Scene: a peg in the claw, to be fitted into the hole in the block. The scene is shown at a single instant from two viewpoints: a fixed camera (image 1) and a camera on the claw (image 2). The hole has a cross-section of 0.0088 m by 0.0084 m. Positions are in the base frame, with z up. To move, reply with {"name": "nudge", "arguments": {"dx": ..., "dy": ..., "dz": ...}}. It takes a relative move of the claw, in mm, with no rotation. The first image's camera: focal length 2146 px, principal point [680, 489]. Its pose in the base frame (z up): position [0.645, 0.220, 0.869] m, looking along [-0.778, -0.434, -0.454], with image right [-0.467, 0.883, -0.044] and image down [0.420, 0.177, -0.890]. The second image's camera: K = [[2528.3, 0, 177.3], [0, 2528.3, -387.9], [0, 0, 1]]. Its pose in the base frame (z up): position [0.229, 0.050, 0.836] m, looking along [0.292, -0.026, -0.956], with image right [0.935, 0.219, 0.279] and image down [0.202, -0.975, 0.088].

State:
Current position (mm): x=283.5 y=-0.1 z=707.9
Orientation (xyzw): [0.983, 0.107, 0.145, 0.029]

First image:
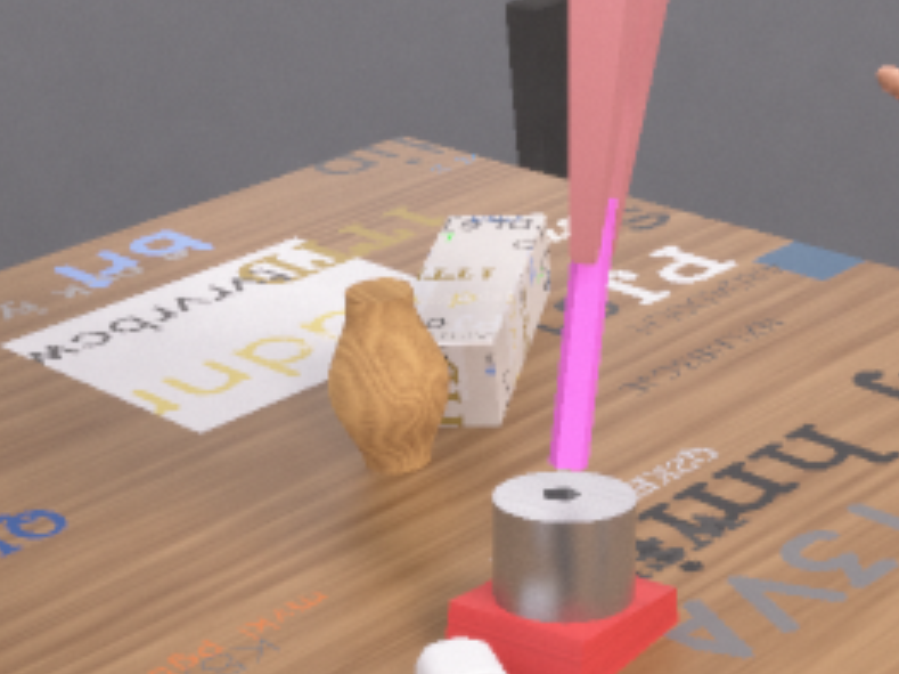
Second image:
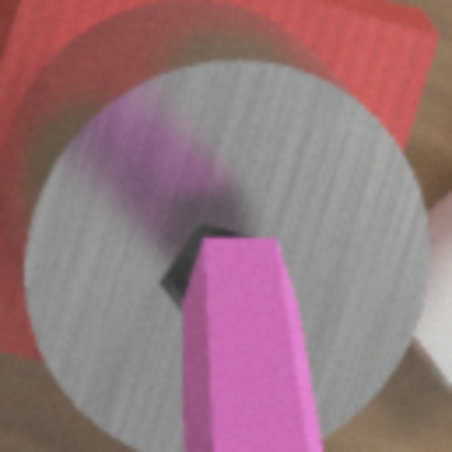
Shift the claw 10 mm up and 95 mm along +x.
{"name": "nudge", "arguments": {"dx": 95.0, "dy": 0.0, "dz": 10.0}}
